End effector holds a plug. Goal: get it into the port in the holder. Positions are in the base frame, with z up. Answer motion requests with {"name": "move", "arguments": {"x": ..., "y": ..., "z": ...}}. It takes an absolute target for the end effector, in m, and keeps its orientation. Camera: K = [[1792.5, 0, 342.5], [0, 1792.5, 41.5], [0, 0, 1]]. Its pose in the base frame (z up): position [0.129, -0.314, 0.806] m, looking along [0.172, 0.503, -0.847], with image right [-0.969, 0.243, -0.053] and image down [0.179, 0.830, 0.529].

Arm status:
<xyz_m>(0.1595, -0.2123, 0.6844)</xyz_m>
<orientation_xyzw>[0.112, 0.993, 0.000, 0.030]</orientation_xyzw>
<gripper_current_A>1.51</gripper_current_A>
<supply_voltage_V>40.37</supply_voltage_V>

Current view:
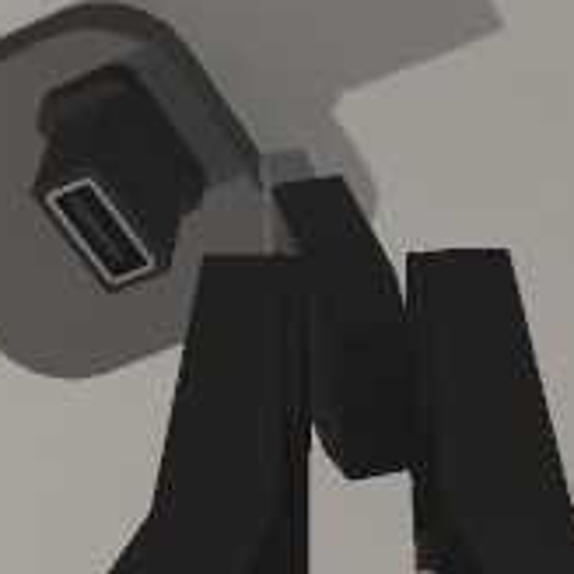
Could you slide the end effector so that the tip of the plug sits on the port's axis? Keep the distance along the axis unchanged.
{"name": "move", "arguments": {"x": 0.1803, "y": -0.2107, "z": 0.6844}}
